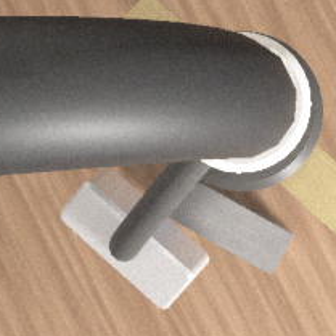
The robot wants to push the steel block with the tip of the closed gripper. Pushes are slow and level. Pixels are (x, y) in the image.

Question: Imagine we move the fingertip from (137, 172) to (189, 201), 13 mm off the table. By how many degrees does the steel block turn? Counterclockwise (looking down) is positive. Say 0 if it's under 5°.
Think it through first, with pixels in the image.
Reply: In the image, it goes mostly right.
The center of mass is at (227, 222).
The push's line passes through the center of mass.
Pushing right, through the center of mass, slides it with almost no turn.
Answer: 0
